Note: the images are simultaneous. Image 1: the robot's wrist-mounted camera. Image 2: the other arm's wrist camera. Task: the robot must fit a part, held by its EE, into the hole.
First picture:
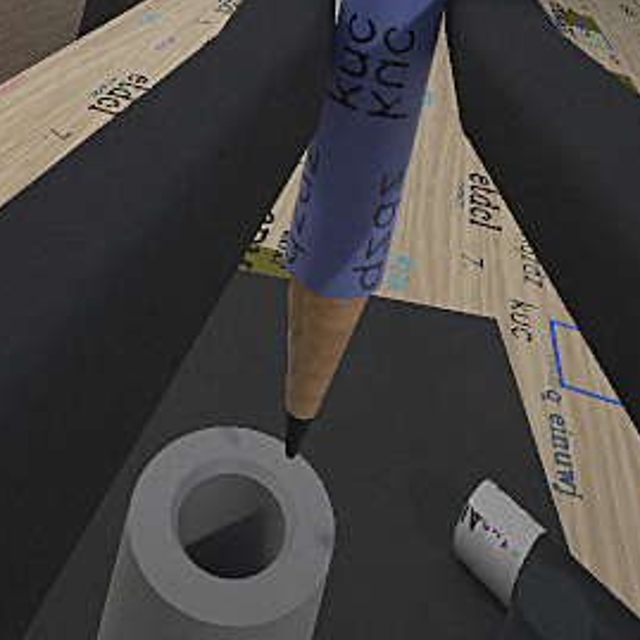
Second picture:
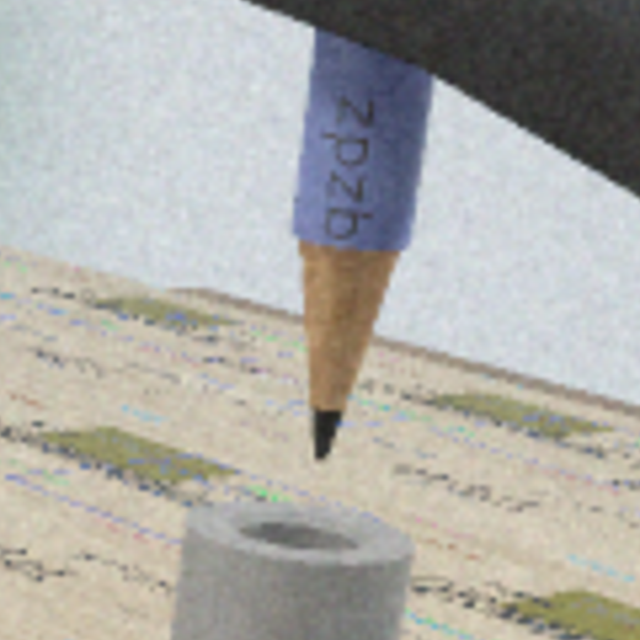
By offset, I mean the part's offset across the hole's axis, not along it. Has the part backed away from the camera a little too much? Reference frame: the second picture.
Yes
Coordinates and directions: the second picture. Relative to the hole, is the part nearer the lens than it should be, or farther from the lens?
Farther
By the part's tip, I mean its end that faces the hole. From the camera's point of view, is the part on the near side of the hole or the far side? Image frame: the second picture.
The far side.
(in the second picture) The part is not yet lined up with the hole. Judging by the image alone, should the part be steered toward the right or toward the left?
Toward the left
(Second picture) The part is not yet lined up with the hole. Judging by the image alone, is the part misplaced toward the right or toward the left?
Toward the right
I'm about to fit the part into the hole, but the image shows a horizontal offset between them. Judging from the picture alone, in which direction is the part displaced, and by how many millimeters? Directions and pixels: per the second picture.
Right, 1 mm.
